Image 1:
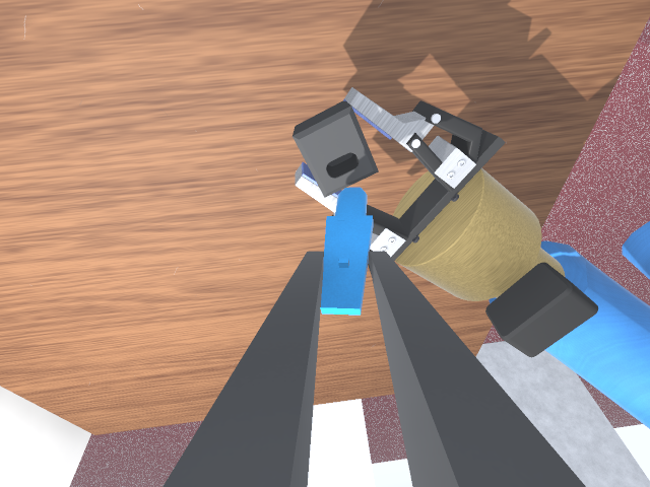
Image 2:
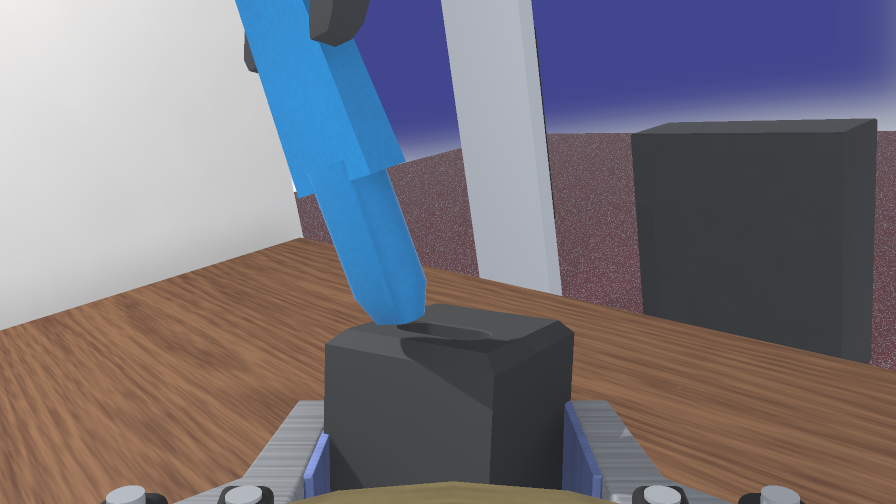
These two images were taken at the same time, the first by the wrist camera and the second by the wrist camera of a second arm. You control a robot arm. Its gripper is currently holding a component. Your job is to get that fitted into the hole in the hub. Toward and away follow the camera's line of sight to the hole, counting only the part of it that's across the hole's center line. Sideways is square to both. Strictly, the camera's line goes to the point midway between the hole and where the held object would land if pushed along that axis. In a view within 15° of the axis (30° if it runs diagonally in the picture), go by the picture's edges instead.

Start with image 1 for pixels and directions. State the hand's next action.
Swing the component's tail end 15.9° to the right and 14.6° nearer to the camera, pivoting on its tip. Turn it 19.1° anticlockwise, as seen from its tail end. Shift the component 12.5 mm nearer to the camera. Then push it straight in.

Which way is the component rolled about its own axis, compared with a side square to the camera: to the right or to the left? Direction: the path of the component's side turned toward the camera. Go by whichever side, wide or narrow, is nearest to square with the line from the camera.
Left

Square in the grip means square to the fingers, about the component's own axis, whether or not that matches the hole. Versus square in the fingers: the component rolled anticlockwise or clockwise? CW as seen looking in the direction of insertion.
Anticlockwise
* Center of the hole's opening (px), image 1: [342, 165]
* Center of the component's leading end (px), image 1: [353, 190]
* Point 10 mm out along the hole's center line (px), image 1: [344, 171]
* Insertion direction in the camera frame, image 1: [-0.08, -0.47, 0.88]
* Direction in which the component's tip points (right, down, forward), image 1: [0.10, -0.73, 0.67]
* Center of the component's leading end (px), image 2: [400, 318]
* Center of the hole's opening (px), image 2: [443, 330]
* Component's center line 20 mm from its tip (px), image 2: [353, 192]
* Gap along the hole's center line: 3.9 mm
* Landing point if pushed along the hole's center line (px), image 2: [399, 344]
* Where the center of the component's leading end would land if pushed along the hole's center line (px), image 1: [352, 188]

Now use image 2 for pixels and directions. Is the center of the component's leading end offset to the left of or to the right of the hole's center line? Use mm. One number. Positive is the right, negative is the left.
-6.9

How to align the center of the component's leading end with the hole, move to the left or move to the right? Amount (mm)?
6.9 mm right
